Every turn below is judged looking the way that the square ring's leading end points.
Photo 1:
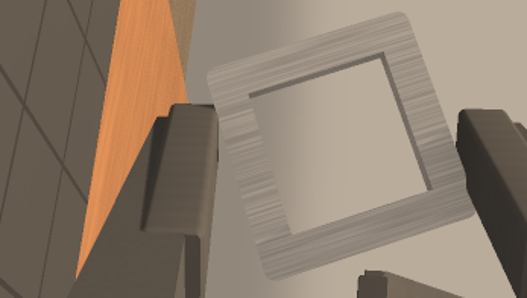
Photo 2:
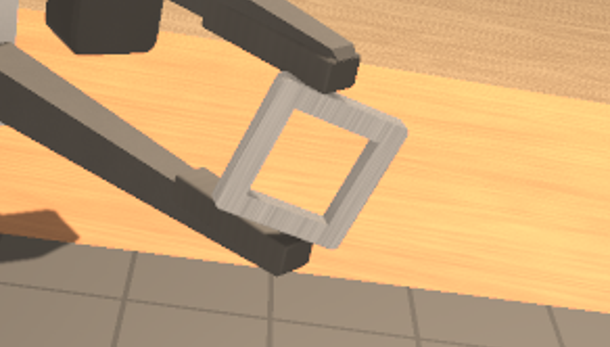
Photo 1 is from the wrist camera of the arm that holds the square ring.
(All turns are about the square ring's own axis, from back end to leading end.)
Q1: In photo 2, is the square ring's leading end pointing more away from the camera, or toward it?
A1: toward
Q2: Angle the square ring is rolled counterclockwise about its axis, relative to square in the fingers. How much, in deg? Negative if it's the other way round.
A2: 18
